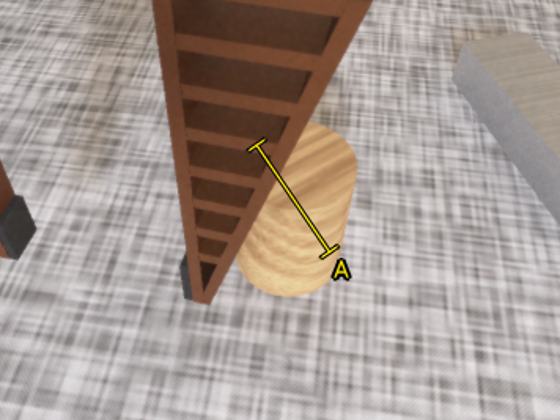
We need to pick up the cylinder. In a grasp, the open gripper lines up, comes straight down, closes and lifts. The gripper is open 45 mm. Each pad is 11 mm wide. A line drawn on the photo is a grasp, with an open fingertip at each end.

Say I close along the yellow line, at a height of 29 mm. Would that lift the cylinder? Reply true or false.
true
